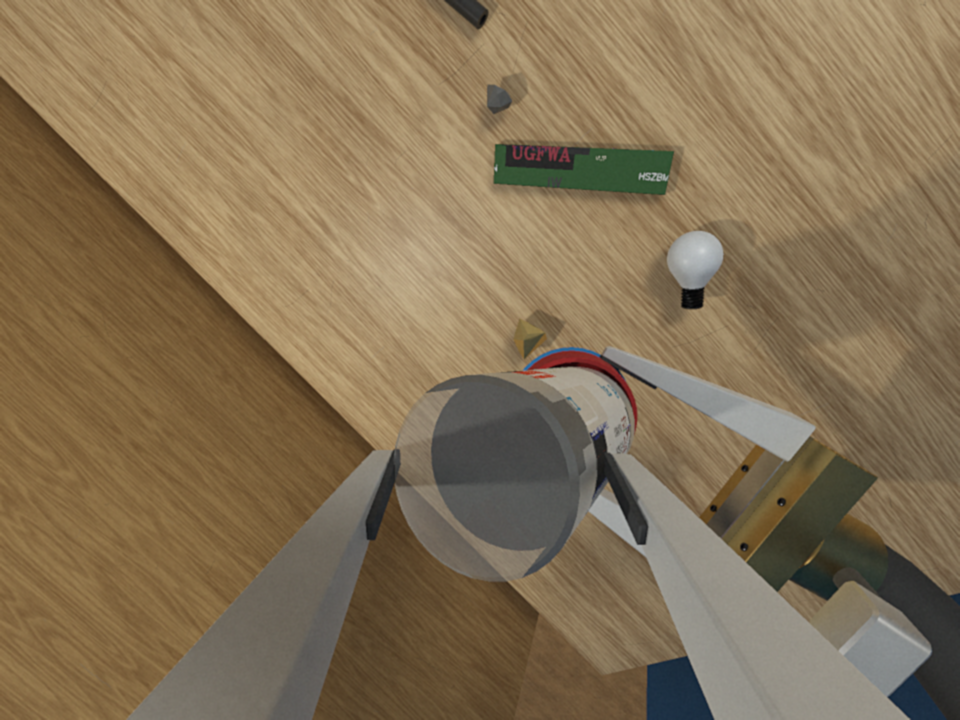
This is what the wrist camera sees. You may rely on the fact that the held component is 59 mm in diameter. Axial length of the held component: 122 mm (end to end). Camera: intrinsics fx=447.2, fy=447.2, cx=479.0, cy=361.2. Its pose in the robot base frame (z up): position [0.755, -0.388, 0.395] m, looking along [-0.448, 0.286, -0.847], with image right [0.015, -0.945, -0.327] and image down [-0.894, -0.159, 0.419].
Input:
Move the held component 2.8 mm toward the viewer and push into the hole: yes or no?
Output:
No. That move goes the wrong way. Swing the held component's tail end 15 degrees to the right and 16 degrees away from the viewer, pivoting on its leading end. Move the held component 2.8 mm away from the viewer. Then guide it straight in.
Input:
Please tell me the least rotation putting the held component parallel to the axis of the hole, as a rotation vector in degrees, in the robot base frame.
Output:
[20, -8, -7]
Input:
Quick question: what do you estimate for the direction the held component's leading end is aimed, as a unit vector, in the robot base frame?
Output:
[-0.39, -0.15, -0.91]
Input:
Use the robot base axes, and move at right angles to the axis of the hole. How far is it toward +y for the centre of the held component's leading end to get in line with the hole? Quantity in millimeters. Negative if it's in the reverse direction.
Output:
-0.3
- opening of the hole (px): (573, 418)
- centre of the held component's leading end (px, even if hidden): (576, 422)
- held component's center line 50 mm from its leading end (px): (549, 437)
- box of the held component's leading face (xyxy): [527, 370, 630, 474]
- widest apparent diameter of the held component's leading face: 106 px
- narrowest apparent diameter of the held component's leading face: 100 px
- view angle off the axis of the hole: 19 degrees
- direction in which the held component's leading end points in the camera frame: [0.43, -0.01, 0.90]
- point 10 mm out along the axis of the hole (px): (575, 424)
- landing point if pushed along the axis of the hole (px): (573, 413)
